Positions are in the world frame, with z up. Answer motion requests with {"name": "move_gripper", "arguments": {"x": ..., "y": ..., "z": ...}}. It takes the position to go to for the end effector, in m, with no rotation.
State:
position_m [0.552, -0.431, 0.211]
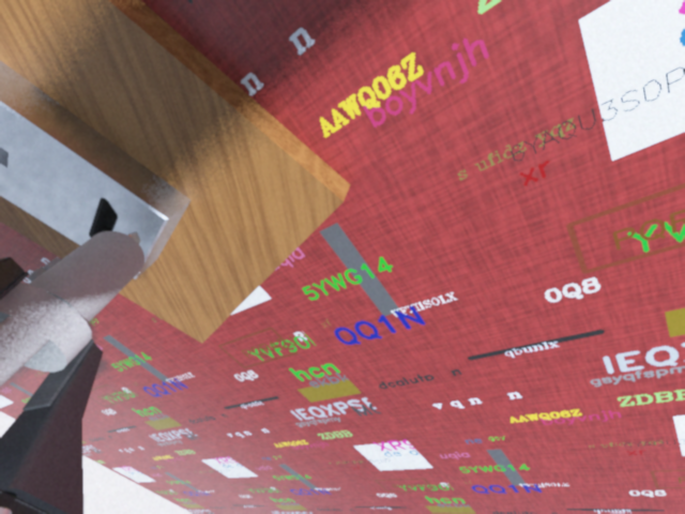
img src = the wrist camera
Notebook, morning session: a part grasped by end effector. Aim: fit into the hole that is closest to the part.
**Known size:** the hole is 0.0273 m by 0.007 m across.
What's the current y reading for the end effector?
-0.431 m

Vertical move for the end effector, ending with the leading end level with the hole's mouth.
{"name": "move_gripper", "arguments": {"x": 0.552, "y": -0.431, "z": 0.204}}

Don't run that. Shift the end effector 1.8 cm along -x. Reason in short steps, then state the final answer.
Now at [0.552, -0.431, 0.211]
Move by [-0.018, 0.000, 0.000]
x: 0.552 - 0.018 = 0.534
y: -0.431 + 0.000 = -0.431
z: 0.211 + 0.000 = 0.211
Answer: {"name": "move_gripper", "arguments": {"x": 0.534, "y": -0.431, "z": 0.211}}
